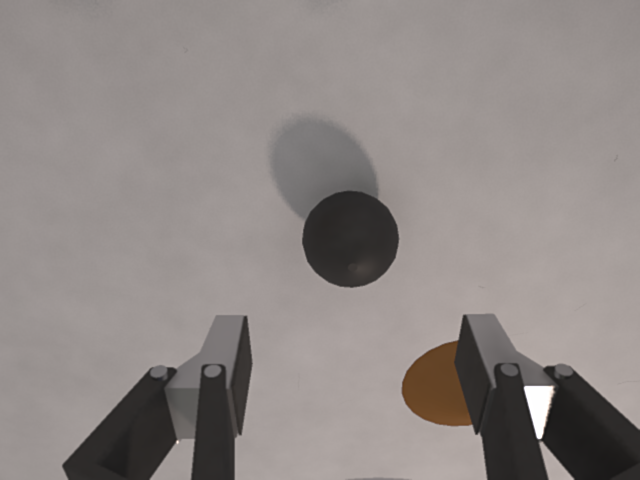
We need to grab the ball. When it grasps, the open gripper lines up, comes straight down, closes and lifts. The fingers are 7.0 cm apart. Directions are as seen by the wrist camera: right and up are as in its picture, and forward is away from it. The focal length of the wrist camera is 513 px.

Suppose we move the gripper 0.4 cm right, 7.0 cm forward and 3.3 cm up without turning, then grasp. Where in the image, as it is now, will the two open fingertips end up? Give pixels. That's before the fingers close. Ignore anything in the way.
[279, 241] and [427, 240]

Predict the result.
It's held firmly, and lifts cleanly.

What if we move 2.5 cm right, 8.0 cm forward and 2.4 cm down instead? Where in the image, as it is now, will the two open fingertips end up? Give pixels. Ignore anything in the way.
[322, 357] and [464, 357]

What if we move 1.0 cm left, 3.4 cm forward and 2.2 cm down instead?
[236, 378] and [410, 377]
